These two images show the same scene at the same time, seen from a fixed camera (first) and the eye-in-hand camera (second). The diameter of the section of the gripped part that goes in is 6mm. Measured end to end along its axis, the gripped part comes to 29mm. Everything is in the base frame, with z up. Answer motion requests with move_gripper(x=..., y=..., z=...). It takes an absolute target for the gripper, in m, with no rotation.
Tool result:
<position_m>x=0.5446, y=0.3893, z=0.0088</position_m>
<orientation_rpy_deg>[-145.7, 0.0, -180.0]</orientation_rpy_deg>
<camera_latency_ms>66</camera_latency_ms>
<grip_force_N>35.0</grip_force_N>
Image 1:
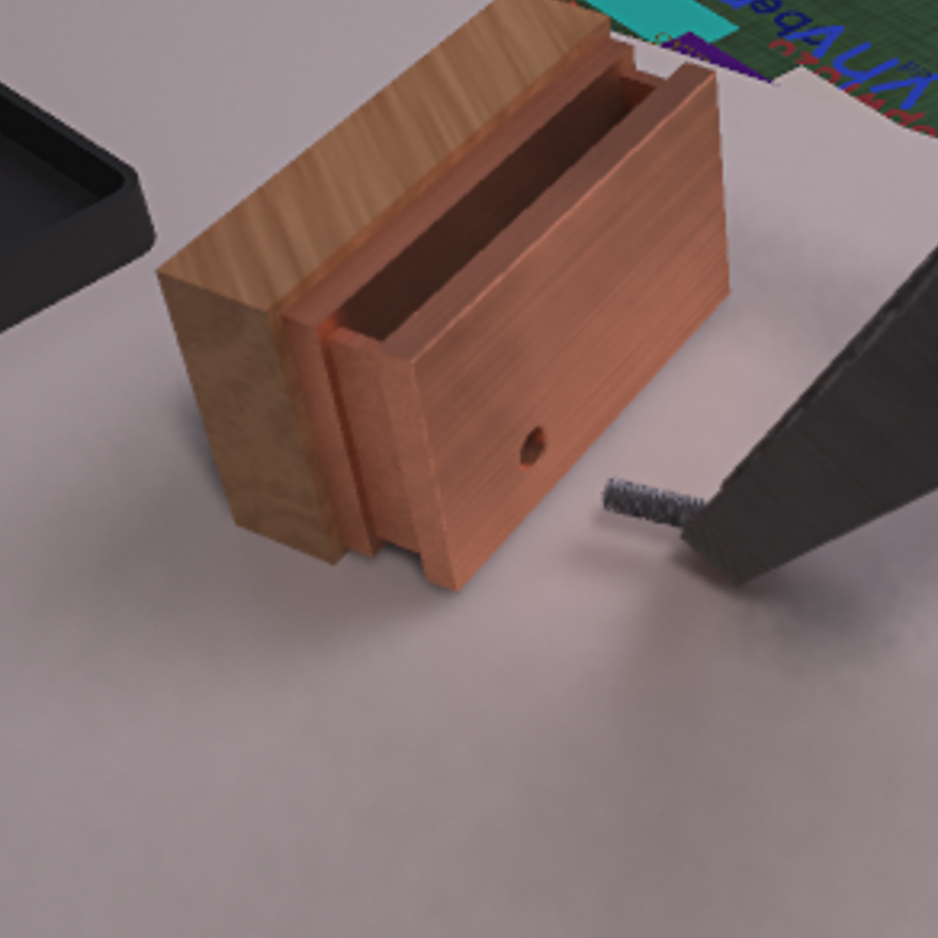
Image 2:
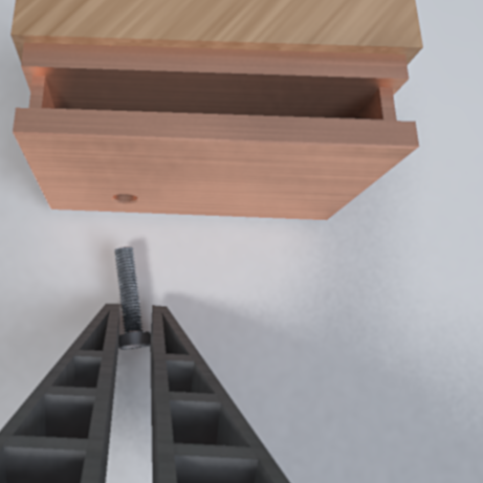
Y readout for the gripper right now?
0.3893 m
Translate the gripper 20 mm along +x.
move_gripper(x=0.5646, y=0.3893, z=0.0088)
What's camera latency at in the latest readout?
66 ms
